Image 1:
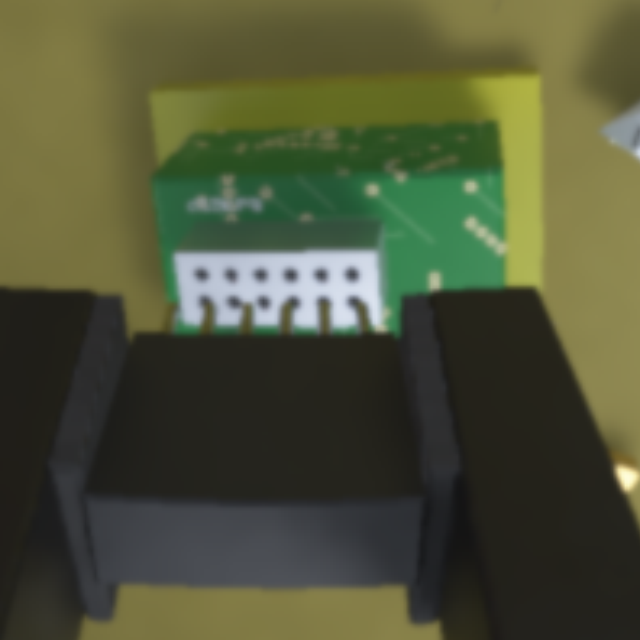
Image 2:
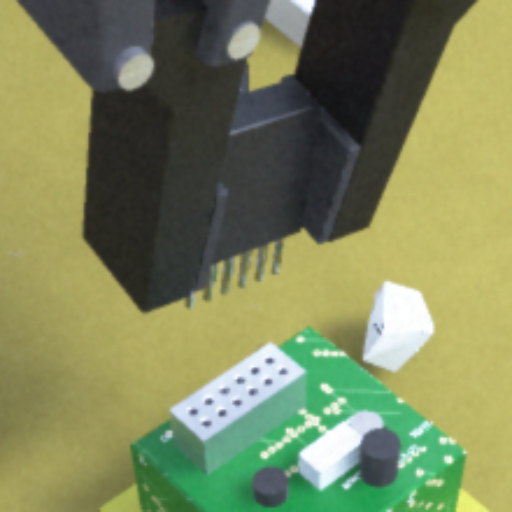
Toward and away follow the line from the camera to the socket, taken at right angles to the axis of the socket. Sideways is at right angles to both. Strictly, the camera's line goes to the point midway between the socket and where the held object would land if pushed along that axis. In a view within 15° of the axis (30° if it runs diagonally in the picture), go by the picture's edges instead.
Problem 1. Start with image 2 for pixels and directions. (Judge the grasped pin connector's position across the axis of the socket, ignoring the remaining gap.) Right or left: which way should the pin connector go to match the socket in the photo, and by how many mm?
Right, 0.9 mm
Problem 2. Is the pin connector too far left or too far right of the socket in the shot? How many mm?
Left, 0.9 mm
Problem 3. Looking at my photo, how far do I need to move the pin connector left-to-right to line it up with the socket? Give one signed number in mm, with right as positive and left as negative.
+0.9 mm
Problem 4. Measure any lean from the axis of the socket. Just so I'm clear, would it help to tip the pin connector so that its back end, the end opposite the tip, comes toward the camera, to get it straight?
Yes
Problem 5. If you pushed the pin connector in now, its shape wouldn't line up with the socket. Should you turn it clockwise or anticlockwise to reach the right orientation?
Turn it anticlockwise.
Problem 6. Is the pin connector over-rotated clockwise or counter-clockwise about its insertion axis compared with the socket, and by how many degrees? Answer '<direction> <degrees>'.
clockwise 4
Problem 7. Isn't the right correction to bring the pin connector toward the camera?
Yes
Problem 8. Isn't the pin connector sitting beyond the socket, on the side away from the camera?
Yes
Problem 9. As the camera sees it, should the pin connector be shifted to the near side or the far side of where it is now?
the near side
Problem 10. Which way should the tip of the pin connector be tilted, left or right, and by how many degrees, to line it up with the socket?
Right, 8 degrees
